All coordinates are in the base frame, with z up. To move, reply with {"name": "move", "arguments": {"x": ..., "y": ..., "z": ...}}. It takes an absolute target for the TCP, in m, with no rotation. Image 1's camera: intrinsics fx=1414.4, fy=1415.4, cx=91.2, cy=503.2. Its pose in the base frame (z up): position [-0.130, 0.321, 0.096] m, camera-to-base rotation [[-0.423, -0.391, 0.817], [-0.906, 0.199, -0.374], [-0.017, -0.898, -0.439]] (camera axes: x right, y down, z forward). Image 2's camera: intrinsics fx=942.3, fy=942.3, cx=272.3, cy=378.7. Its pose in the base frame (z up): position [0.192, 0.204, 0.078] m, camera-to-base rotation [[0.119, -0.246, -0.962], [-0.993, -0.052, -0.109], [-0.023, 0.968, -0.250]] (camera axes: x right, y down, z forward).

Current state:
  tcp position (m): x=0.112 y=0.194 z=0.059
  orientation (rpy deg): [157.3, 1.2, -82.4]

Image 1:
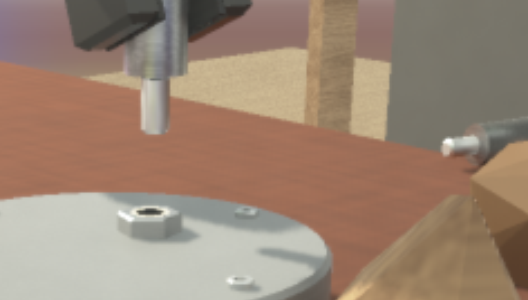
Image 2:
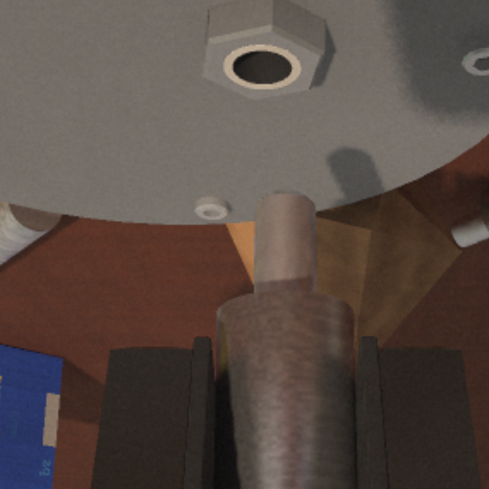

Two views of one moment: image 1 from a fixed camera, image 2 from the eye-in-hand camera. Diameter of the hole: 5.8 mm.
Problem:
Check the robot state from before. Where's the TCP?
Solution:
x=0.112 y=0.194 z=0.059

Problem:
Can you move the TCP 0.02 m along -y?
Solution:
{"name": "move", "arguments": {"x": 0.112, "y": 0.174, "z": 0.059}}
